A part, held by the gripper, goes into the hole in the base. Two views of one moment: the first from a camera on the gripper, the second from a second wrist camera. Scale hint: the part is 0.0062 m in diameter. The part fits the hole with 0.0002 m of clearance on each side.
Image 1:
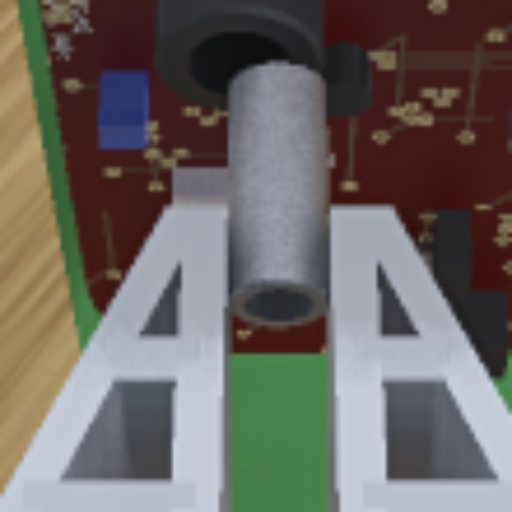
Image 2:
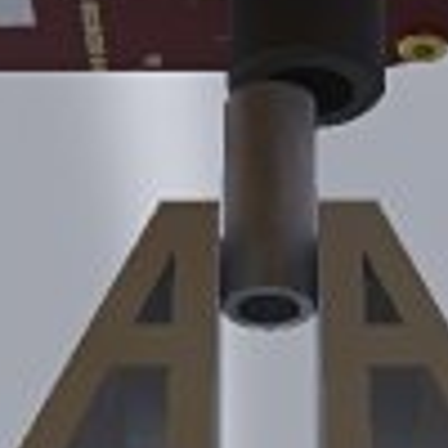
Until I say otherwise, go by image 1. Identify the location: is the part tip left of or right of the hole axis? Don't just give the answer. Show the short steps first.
Leading end at (277, 90), hole at (239, 64)
Gap along the axis ≈ 1.6 mm
Pushed straight in, it lands at (277, 71)
Its miss has a component of 38.3 px right
Scale that way ≈ 15.68 px/mm
Offset = 38.3 / 15.68 = 2.4 mm
Answer: right
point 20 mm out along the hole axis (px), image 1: (235, 336)
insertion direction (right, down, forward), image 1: [0.00, -0.85, 0.53]
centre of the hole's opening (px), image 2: (306, 92)
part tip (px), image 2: (270, 107)
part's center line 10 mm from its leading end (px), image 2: (269, 236)
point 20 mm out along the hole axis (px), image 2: (308, 366)
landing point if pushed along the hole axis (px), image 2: (270, 87)
